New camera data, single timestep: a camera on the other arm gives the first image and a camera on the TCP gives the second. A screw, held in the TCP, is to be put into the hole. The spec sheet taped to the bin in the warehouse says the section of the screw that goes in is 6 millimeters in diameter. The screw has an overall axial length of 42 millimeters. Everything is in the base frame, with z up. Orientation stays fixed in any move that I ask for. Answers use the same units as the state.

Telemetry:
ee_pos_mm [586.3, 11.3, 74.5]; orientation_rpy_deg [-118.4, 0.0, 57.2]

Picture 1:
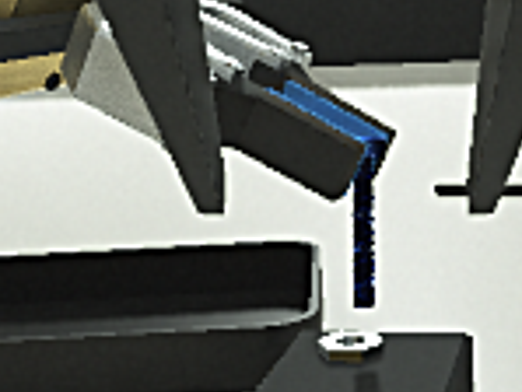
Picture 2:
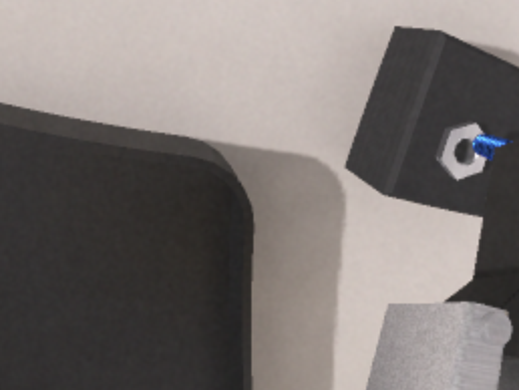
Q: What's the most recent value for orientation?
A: [-118.4, 0.0, 57.2]
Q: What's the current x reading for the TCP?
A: 586.3
